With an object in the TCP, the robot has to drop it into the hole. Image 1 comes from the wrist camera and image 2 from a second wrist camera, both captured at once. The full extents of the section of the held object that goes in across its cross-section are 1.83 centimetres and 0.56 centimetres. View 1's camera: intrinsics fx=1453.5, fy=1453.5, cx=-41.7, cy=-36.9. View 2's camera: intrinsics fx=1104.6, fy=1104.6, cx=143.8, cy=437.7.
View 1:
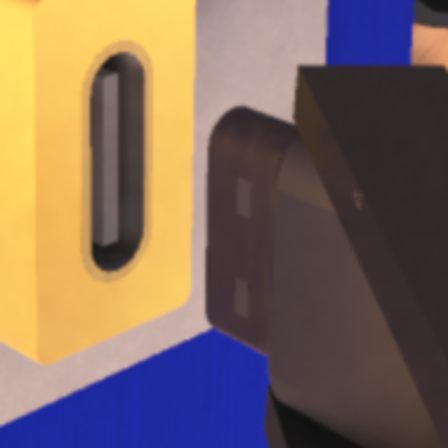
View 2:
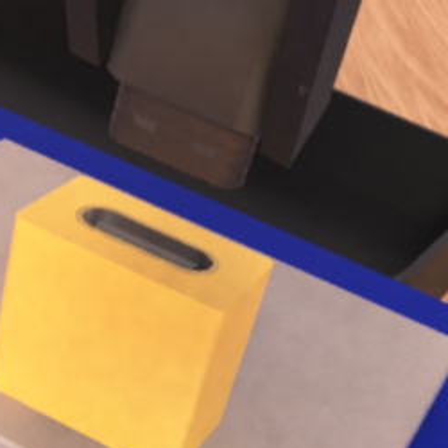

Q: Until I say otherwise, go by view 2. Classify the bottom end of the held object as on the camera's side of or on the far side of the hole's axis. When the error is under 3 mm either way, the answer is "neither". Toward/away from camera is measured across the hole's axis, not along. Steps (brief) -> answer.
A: View 2: tip at [175, 157], hole at [147, 239]
View 1: tip at [229, 218], hole at [117, 163]
Let g be the gap along the axis, d the offset away from view 2's camera, and s the offset to the right in view 2
s ≈ 0.9 mm
In view 2 it looks 10.4 mm out along the axis: 0.89 g + 0.46 d = 10.4
In view 1 it looks 0.8 mm across the axis (down is positive): -0.76 d + 0.65 s = 0.8
Solving: g = 11.8 mm, d = -0.3 mm
Final answer: neither
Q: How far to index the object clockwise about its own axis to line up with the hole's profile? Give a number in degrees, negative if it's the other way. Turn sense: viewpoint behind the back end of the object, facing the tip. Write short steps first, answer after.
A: Across its tip, its midline runs from [111, 129] to [240, 187]
Matched to the hole, that would run from [113, 128] to [238, 188]
So it's rolled about 3° counterclockwise
Final answer: 3
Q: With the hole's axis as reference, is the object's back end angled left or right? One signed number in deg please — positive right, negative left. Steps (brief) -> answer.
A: Tip at [175, 157]
10 mm back along its center line: [197, 81]
If it were straight, that would be at [194, 80]
The difference has a component of 3.0 px right
At about 8.45 px/mm, that's 3.0 / 8.45 = 0.4 mm
Its back end leans asin(0.4 / 10) = 2° that way, so its tip points left
Final answer: 2
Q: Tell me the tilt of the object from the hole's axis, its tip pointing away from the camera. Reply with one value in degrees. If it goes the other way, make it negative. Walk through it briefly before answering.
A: If it were straight, the object would be seen about 67° from end-on
It's seen about 66° from end-on
Its back end leans 67 - 66 = 1° towards the camera, so its tip points away from the camera
Final answer: 1
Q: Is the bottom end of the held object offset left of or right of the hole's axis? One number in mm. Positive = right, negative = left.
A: 0.9
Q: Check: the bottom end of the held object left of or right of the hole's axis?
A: Right
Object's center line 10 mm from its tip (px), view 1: [337, 267]
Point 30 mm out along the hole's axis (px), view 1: [440, 288]
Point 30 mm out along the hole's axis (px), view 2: [205, 9]
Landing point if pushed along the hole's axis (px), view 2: [153, 242]
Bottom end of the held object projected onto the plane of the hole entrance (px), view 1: [117, 174]
